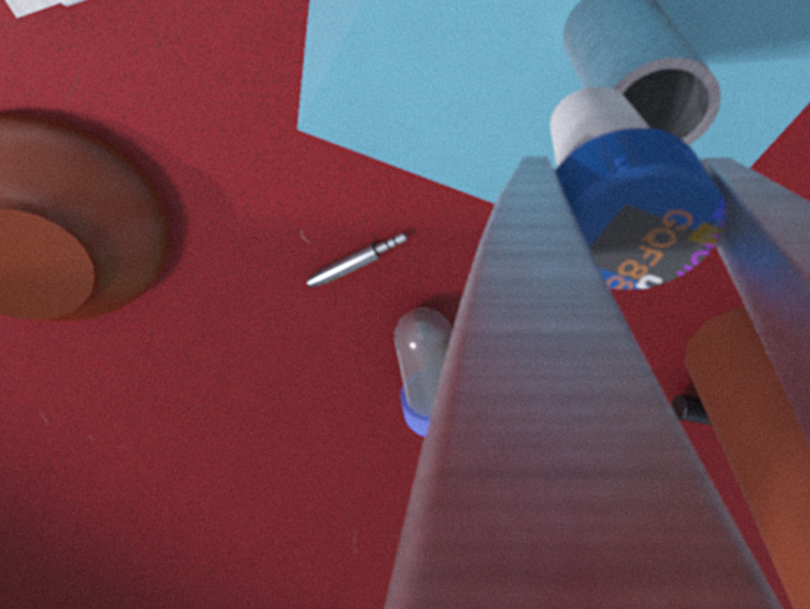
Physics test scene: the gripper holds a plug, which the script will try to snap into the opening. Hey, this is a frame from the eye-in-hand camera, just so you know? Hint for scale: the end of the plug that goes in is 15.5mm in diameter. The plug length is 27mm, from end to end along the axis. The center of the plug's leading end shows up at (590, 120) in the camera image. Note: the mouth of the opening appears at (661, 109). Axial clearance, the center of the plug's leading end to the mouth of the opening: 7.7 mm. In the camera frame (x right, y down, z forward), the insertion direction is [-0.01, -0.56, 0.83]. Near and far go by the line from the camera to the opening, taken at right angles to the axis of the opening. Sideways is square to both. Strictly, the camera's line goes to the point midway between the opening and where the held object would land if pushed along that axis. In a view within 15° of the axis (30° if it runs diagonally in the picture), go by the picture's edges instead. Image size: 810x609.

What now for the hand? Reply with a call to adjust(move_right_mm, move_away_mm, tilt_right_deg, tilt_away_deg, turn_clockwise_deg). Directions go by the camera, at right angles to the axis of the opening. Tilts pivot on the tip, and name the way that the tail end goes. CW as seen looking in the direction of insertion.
adjust(10.6, 10.3, 1, -1, 0)
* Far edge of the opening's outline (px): (678, 141)
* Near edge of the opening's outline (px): (643, 75)
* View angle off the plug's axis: 37°
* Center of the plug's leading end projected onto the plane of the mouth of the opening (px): (578, 95)
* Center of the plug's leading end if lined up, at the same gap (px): (677, 134)
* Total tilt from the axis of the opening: 1°
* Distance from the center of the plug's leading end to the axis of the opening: 15 mm
